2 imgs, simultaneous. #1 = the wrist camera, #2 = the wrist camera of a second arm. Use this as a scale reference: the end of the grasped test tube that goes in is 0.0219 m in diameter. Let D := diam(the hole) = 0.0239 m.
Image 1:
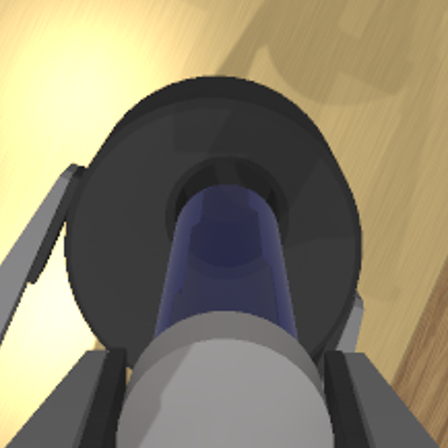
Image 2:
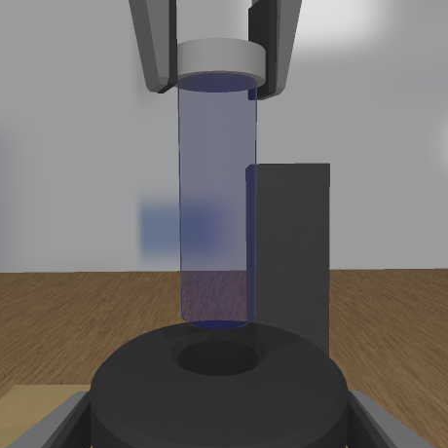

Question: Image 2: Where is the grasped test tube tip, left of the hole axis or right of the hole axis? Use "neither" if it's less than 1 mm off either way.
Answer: neither
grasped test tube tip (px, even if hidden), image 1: (226, 234)
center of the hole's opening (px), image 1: (227, 217)
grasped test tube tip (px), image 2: (218, 316)
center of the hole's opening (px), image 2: (218, 351)
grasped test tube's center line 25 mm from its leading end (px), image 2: (217, 232)
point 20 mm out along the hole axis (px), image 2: (218, 285)
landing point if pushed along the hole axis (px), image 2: (218, 351)
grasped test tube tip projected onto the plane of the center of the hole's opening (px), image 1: (227, 217)
